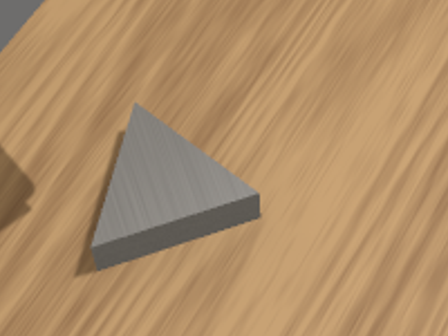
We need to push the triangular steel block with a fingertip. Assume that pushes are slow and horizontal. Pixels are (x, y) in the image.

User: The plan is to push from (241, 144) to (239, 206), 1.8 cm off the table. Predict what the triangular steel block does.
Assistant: It slides, and turns clockwise by about 20° (seen from above).
